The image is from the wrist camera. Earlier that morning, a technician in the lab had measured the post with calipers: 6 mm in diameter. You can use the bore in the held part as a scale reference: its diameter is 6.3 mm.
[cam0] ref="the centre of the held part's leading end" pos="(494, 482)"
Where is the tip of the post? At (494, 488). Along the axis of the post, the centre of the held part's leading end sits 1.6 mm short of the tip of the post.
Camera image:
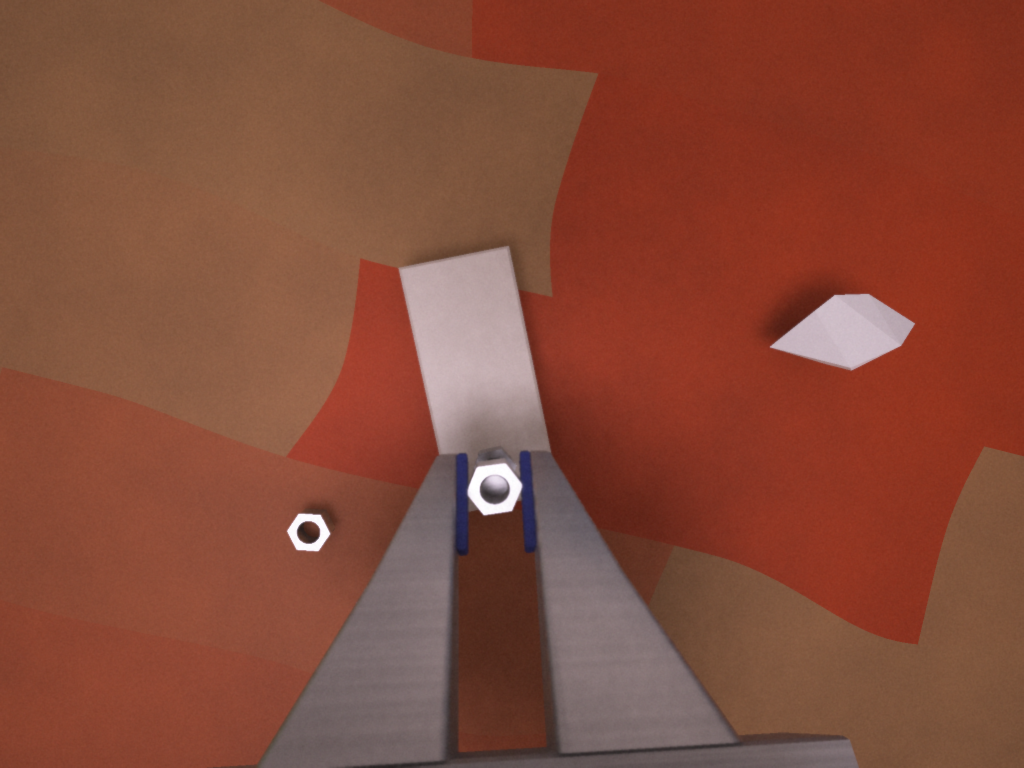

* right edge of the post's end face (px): (508, 487)
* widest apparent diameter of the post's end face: 27 px
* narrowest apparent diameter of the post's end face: 27 px
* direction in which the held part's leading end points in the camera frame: [-0.05, -0.09, 0.99]
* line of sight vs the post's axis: 14.7°
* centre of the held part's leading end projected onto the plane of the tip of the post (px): (494, 480)
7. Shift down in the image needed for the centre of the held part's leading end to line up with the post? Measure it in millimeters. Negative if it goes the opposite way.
2
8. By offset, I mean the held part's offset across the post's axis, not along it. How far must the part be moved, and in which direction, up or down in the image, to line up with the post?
2 mm down
